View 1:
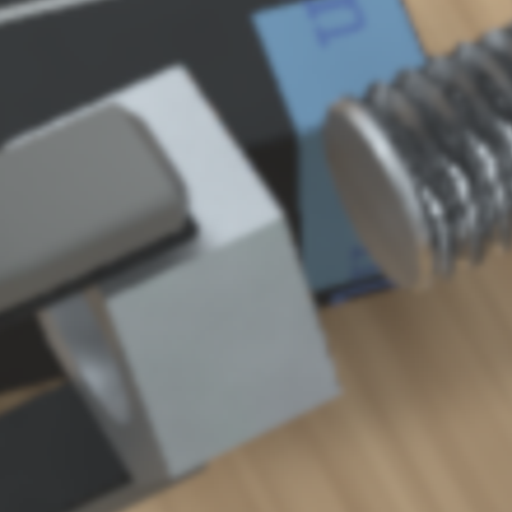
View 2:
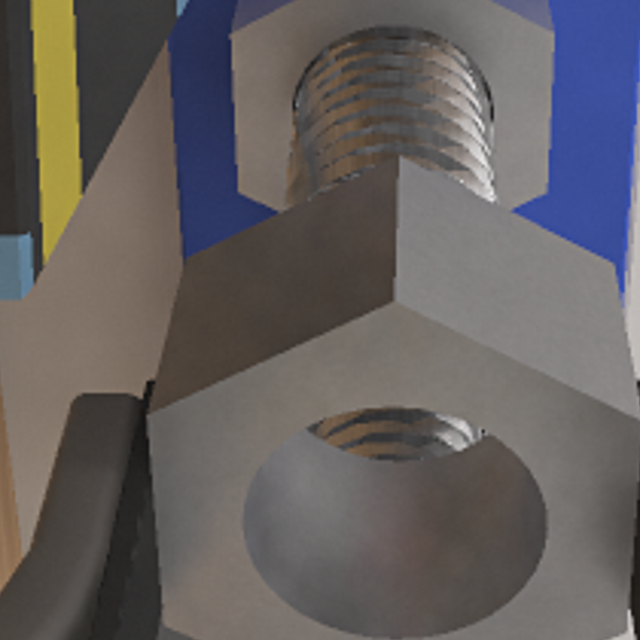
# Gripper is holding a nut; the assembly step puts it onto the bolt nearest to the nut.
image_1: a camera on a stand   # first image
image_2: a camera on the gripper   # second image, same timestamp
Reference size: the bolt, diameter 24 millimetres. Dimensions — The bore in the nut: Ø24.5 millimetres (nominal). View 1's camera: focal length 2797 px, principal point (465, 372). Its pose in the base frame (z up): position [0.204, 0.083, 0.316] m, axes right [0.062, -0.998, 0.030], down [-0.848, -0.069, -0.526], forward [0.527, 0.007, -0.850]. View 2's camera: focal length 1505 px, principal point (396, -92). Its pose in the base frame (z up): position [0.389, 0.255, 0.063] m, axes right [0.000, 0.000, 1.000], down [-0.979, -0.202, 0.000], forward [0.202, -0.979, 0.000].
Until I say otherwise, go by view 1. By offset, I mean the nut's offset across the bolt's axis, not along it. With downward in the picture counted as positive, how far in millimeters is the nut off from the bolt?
-2 mm
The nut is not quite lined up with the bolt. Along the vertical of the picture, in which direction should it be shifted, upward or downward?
Downward
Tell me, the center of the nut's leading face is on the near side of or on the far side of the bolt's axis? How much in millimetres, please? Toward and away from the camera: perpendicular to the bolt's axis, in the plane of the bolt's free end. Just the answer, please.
0 mm
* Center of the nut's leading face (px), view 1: (242, 242)
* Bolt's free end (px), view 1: (370, 200)
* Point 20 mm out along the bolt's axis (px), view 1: (211, 275)
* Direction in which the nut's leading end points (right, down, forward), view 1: [0.86, -0.43, 0.28]
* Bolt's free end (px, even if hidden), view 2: (392, 273)
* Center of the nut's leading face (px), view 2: (399, 358)
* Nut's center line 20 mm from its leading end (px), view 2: (394, 524)
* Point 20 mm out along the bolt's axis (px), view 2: (391, 409)
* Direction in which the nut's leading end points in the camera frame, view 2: [0.02, -0.39, 0.92]
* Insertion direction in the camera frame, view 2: [0.00, -0.39, 0.92]
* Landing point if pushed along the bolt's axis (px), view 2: (398, 259)
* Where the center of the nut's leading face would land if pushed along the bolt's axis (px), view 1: (362, 185)
